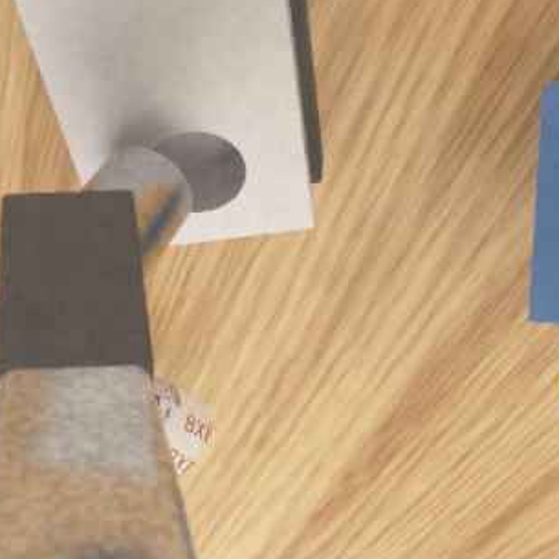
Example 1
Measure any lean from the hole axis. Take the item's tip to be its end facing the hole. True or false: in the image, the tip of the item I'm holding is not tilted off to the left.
True

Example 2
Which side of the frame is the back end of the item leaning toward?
Left

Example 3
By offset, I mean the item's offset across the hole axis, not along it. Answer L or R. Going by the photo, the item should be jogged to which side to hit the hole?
R

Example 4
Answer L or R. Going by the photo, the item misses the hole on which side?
L

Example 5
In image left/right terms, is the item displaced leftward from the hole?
Yes
